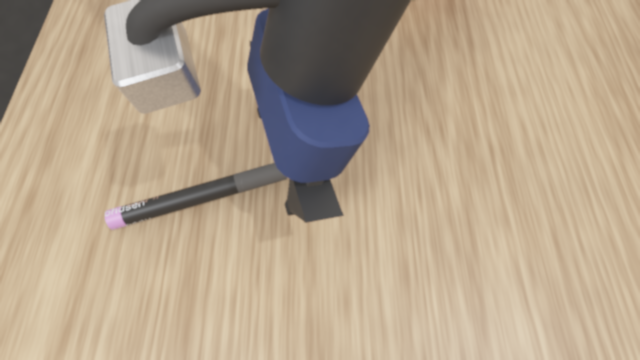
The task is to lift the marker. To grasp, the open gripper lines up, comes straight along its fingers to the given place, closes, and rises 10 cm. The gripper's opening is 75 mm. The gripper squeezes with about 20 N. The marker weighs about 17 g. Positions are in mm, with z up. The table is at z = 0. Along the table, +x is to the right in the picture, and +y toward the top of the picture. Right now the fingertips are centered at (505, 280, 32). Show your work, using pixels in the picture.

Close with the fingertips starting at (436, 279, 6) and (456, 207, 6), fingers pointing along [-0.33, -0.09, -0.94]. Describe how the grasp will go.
Open fingertips: (196, 175) and (209, 263)
Their height above the table: 6 mm
Way in: clear.
The fingers overlap it by 12 mm from their tips.
Width at the pads: 15 mm
Once gripped, the pads press on it head-on.
Weight: about 17 g
Center of mass: (200, 194)
The pads can hold that.
Answer: It's held firmly, and lifts cleanly.
